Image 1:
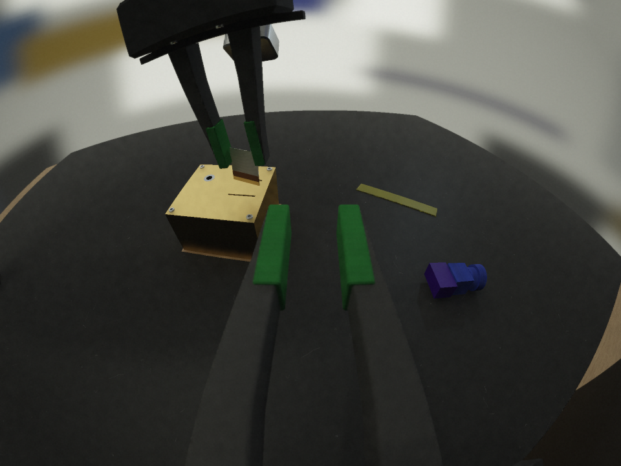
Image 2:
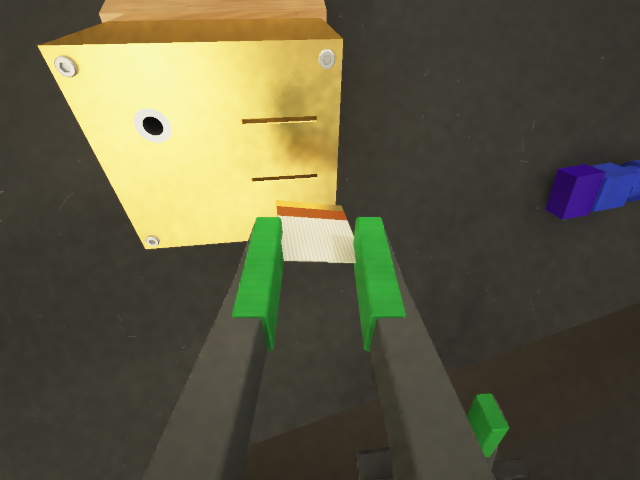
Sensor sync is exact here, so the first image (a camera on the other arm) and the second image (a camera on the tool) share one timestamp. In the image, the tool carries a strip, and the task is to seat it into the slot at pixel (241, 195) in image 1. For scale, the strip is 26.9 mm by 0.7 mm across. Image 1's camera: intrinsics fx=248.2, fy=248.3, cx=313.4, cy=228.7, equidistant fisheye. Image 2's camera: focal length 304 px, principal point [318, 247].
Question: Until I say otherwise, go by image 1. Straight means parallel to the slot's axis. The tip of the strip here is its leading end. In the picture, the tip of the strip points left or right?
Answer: left
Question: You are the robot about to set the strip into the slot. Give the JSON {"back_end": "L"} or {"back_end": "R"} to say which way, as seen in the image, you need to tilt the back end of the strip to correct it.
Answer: {"back_end": "L"}
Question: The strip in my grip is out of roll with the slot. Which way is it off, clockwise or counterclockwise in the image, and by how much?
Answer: Clockwise, by 13°.
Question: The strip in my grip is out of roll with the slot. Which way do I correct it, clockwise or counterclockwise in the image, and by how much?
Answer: Counterclockwise, by 13°.
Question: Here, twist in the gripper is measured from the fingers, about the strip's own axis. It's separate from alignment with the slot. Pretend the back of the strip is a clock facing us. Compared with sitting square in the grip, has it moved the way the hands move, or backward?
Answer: It has moved the way the hands move, 13°.
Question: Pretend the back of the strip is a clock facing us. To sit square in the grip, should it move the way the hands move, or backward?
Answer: It should move backward, 13°.
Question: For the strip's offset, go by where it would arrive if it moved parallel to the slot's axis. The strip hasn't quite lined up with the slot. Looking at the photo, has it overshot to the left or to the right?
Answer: It has overshot to the right.
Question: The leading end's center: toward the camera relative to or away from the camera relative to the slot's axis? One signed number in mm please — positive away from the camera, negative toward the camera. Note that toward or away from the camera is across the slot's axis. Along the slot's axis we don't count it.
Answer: -5.6
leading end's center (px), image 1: [246, 182]
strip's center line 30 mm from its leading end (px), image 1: [243, 153]
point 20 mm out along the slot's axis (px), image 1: [237, 178]
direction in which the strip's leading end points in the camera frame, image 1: [-0.08, 0.67, 0.74]
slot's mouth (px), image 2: [284, 178]
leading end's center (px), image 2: [309, 203]
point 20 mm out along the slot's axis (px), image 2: [287, 204]
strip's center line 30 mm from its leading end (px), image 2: [323, 255]
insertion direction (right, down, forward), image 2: [-0.12, -0.67, 0.73]
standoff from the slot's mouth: 17.4 mm
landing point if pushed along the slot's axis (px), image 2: [305, 181]
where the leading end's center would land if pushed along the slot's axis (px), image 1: [249, 197]
